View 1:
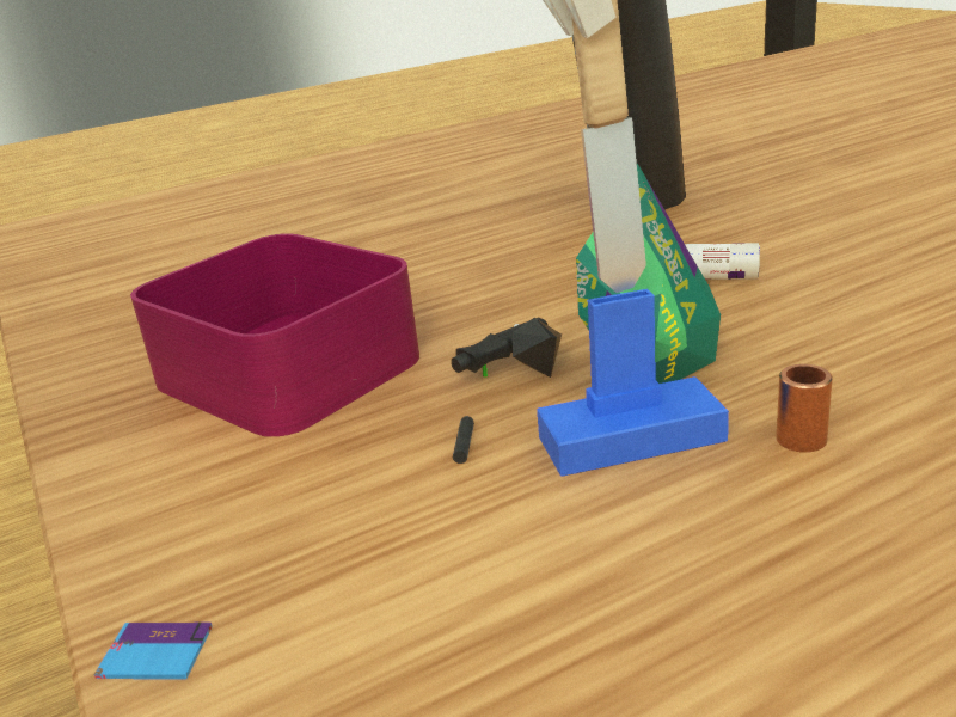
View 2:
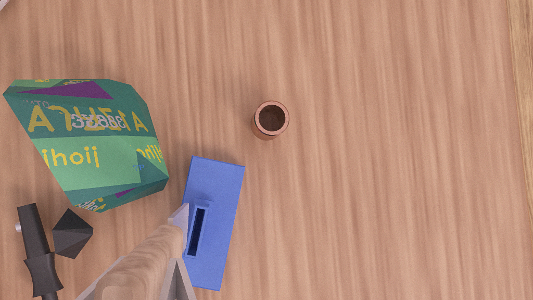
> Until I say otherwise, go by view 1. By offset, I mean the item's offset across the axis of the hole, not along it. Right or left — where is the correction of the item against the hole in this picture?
Left
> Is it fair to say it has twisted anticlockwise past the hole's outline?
Yes
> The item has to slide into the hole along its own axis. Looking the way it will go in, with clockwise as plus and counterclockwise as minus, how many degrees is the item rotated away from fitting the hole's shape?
-8.3°
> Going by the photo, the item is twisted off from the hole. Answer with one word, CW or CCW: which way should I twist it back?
CW
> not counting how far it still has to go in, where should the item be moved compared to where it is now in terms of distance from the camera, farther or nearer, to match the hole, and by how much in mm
nearer, 6.1 mm
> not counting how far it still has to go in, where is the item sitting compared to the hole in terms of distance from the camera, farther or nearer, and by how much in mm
farther, 6.1 mm
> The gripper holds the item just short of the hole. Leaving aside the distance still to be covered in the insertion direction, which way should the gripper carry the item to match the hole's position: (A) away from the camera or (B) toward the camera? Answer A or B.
B
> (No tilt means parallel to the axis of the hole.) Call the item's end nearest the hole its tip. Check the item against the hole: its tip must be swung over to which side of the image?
Left
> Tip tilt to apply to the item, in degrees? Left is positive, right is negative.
+4.1°
